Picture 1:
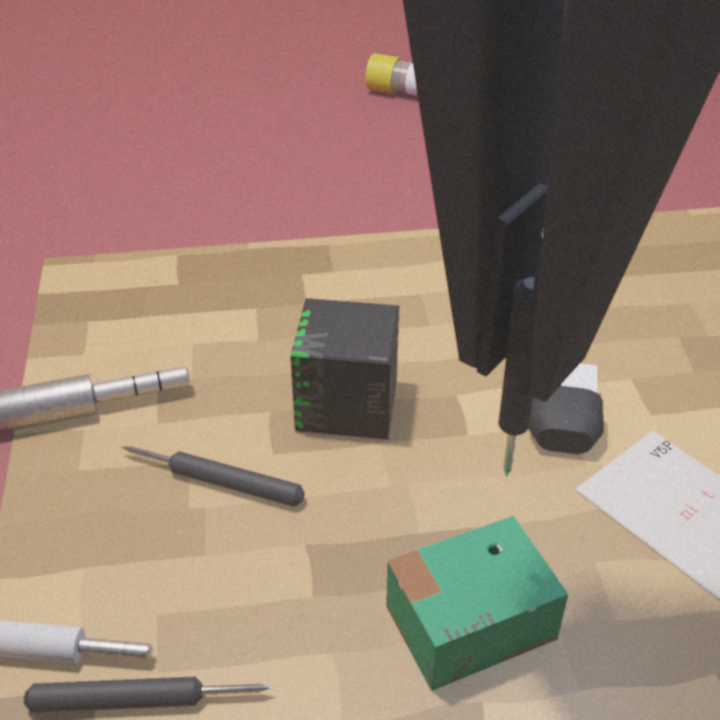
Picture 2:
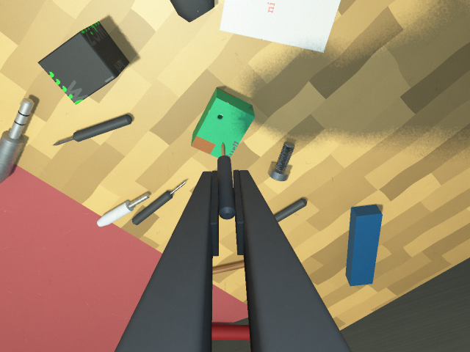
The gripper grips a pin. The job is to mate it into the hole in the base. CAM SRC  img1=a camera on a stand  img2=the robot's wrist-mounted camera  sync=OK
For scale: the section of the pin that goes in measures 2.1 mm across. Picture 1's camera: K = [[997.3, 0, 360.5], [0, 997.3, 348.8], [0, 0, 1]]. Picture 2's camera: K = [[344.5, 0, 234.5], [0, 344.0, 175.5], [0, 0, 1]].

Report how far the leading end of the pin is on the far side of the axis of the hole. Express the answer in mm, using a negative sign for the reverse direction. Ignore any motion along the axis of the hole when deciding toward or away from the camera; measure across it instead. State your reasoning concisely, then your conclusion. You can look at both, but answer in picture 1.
Picture 1: leading end at (506, 476), hole at (494, 549)
Picture 2: leading end at (222, 142), hole at (220, 117)
Let g be the gap along the axis, d the offset away from picture 1's camera, and s the offset to the right in picture 1
s ≈ 0.3 mm
In picture 1 it looks 16.6 mm out along the axis: 0.61 g + 0.79 d = 16.6
In picture 2 it looks 13.3 mm out along the axis: 0.39 g - 0.83 d - 0.41 s = 13.3
Solving: g = 29.9 mm, d = -2.1 mm
Answer: -2.1
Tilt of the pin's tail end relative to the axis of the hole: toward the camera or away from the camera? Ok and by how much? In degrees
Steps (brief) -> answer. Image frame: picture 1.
If it were straight, the pin would be seen about 42° from end-on
It's seen about 39° from end-on
Its tail end leans 42 - 39 = 3° toward the camera, so its leading end points away from the camera
Answer: 3° toward
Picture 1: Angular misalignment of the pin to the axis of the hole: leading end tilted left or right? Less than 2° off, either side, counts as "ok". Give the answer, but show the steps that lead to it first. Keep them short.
Leading end at (506, 476)
50 mm back along its center line: (528, 315)
If it were straight, that would be at (531, 305)
The difference has a component of 1.9 px left
At about 5.24 px/mm, that's 1.9 / 5.24 = 0.4 mm
Its tail end leans asin(0.4 / 50) = 0° that way
Answer: ok
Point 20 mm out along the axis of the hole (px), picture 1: (501, 497)
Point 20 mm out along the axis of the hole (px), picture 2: (220, 131)
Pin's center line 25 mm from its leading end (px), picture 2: (224, 169)
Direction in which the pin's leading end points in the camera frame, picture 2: [-0.06, -0.58, 0.81]
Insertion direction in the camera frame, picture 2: [-0.04, -0.54, 0.84]
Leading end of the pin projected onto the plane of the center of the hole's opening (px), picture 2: (222, 120)
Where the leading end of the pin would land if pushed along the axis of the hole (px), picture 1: (494, 556)
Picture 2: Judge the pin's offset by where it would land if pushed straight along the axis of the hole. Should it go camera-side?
Yes.
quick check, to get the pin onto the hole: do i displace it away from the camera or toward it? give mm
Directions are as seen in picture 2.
toward the camera, 1.9 mm
